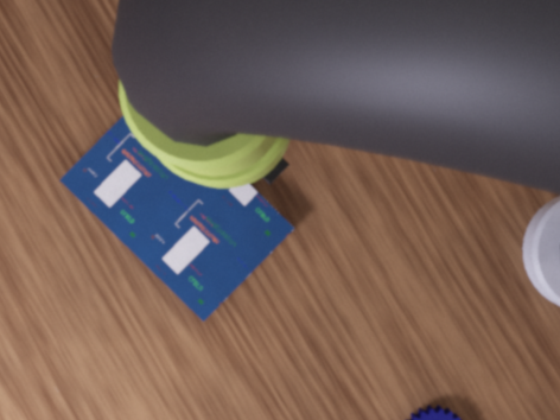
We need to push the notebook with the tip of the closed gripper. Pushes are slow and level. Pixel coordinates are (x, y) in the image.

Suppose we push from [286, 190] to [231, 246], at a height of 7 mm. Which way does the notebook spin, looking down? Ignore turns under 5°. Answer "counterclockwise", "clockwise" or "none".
clockwise
